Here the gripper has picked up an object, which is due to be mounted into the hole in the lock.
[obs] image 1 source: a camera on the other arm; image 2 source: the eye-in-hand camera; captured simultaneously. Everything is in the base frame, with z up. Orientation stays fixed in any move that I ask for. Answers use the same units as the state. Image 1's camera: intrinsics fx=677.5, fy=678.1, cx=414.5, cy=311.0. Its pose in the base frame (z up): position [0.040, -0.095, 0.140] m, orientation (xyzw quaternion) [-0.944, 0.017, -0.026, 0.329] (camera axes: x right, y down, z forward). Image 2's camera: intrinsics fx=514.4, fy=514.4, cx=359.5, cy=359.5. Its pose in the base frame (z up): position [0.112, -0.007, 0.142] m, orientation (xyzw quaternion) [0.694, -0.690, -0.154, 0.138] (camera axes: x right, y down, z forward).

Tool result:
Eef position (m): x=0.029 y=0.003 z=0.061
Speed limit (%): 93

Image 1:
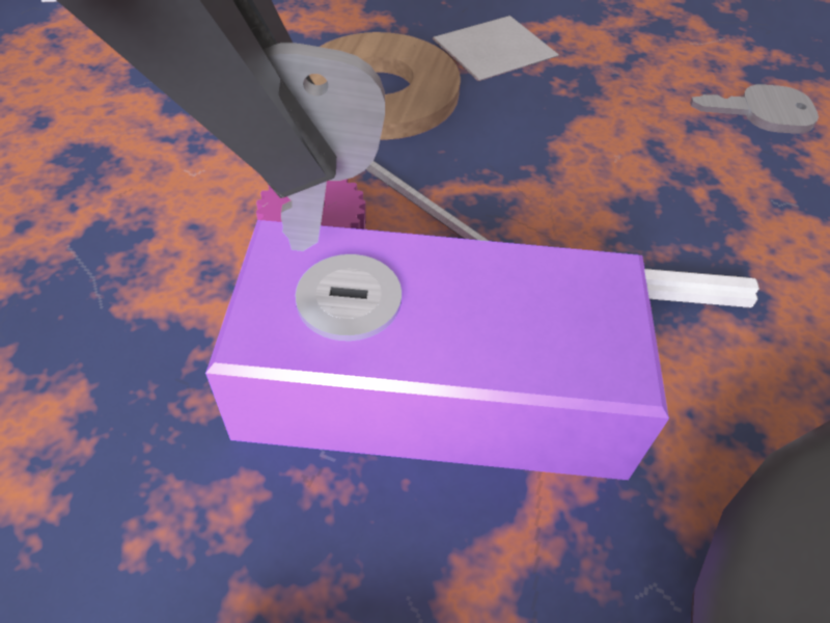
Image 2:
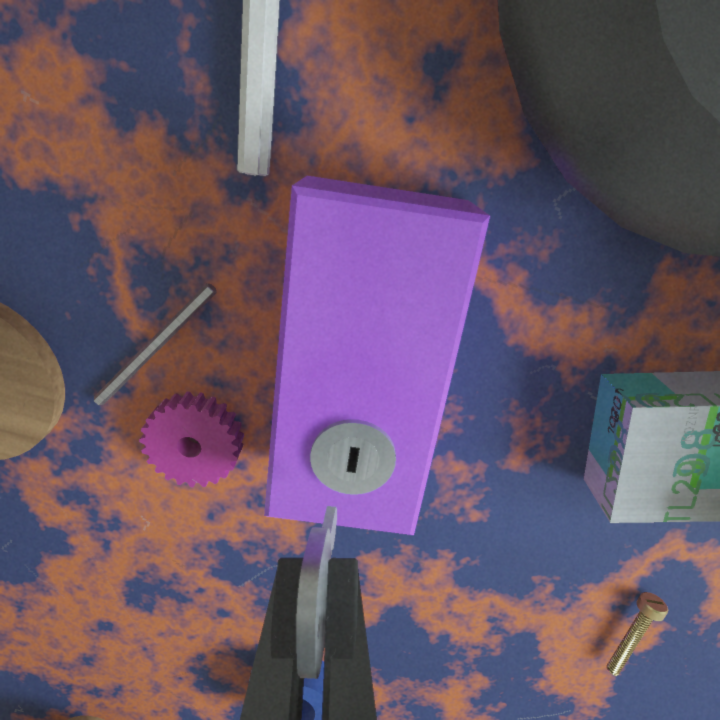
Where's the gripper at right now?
x=0.029 y=0.003 z=0.061

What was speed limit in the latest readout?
93%

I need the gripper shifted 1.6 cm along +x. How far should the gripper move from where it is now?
x=0.016 y=0.000 z=0.000

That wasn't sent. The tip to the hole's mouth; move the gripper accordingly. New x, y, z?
x=0.039 y=-0.002 z=0.052
